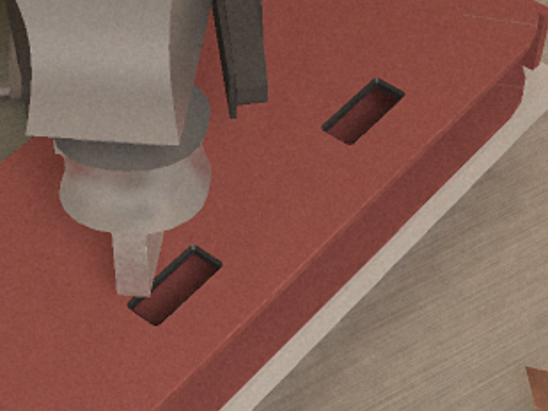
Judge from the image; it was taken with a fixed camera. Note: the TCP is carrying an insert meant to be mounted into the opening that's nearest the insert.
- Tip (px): (141, 264)
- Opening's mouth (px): (175, 284)
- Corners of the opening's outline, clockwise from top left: (128, 305), (193, 246), (220, 264), (156, 324)
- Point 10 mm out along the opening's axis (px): (172, 252)
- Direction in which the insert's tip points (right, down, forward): [0.01, 0.72, 0.69]
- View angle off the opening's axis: 37°
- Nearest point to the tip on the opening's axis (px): (171, 235)
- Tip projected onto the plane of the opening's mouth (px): (146, 312)
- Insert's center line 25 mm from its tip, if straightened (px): (131, 172)

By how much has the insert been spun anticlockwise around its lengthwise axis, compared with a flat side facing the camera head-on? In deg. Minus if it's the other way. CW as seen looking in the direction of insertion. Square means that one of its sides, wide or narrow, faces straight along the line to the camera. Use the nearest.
-12

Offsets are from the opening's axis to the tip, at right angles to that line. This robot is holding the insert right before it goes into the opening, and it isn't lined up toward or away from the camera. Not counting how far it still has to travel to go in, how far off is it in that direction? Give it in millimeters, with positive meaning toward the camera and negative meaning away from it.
+6.1 mm

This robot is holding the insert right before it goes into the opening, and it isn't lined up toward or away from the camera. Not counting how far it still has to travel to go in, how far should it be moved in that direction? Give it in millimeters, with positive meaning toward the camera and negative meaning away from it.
-6.1 mm

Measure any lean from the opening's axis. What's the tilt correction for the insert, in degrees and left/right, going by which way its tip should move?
2° right

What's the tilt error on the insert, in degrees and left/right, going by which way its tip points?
2° left

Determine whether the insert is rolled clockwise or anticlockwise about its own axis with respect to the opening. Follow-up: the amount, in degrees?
34° anticlockwise

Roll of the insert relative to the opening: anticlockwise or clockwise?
Anticlockwise

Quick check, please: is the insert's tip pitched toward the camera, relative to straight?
Yes

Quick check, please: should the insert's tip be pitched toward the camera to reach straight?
No

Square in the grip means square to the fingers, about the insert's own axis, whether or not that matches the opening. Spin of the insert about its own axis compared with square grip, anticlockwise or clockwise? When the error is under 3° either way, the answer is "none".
Clockwise
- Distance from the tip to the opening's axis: 8.5 mm
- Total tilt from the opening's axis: 10°
